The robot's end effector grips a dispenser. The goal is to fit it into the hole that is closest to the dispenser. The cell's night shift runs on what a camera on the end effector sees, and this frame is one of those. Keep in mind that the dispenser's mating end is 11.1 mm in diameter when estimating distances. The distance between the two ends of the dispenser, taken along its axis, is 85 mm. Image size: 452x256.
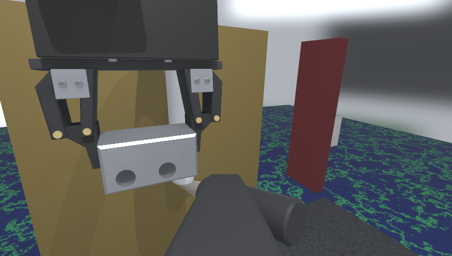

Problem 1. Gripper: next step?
Tilt the dispenser's tail end 22.6° to the left and 4.4° further from the camera, pivoting on its tip. Shift the dispenser 2 mm to the left and 2 mm nearer to the camera. Then slide it straight in.
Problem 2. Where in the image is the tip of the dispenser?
[175, 181]
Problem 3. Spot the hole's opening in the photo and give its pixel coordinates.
[167, 170]
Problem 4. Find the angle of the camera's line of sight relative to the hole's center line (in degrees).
27.8
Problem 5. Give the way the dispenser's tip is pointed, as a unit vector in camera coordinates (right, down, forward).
[-0.71, -0.01, 0.71]
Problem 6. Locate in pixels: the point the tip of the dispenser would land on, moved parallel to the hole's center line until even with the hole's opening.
[171, 171]
